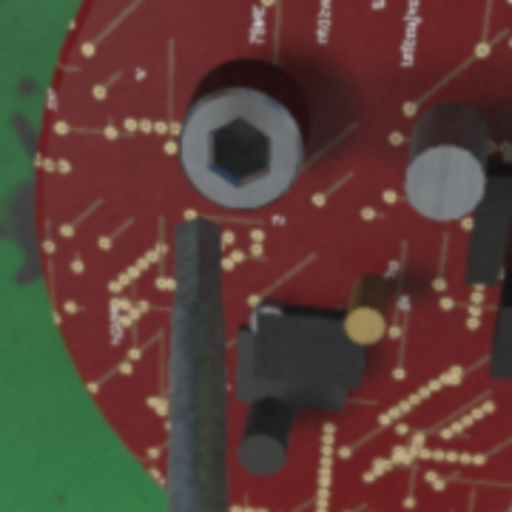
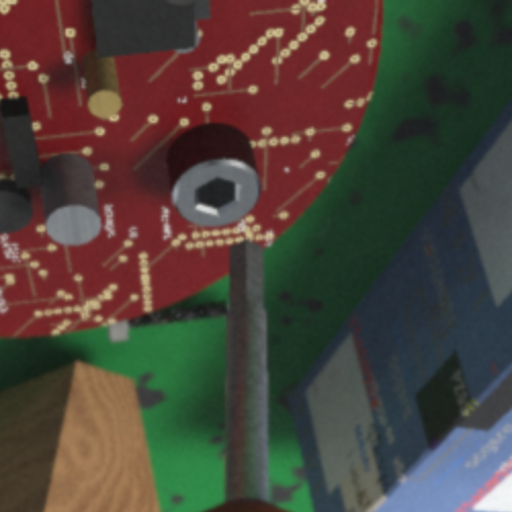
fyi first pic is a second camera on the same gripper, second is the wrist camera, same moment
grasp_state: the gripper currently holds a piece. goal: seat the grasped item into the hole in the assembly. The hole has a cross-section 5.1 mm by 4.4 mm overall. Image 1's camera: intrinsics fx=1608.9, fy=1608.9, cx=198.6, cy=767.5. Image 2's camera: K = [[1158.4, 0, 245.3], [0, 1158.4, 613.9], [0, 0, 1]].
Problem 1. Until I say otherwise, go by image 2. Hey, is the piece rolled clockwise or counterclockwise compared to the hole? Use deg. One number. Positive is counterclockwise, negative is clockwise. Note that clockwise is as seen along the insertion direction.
0
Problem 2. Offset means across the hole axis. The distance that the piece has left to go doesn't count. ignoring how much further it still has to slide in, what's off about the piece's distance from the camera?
it's too close
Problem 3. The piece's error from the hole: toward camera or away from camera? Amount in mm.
Toward camera, 1.6 mm.
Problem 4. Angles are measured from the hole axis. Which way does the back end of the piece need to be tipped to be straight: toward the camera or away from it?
The back end needs to be tipped away from the camera.
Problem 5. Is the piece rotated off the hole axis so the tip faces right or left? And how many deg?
Right, 8 degrees
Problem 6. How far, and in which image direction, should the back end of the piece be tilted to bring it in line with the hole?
8° to the right
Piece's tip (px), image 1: (198, 235)
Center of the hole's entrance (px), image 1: (239, 153)
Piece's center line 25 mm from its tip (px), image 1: (198, 470)
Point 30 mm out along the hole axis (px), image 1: (174, 357)
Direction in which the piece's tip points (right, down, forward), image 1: [0.00, -0.83, 0.55]
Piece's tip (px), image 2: (246, 252)
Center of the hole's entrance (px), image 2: (217, 196)
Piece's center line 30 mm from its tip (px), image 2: (246, 459)
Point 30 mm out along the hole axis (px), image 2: (261, 413)
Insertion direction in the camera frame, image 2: [-0.16, -0.90, 0.40]
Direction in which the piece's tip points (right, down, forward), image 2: [0.00, -0.83, 0.55]
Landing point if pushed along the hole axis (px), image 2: (231, 183)
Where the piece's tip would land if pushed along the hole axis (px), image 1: (218, 173)
